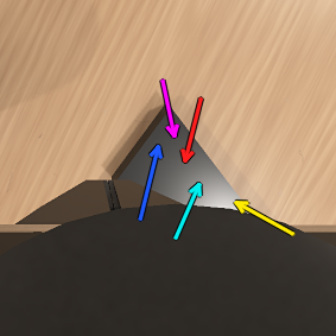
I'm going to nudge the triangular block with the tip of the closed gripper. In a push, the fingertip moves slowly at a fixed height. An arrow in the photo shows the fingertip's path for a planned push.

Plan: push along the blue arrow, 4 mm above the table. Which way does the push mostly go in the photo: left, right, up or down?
up

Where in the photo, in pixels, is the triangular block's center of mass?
(182, 173)

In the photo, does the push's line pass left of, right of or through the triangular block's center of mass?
Left of it

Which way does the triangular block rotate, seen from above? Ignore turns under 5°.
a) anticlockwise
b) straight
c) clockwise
c
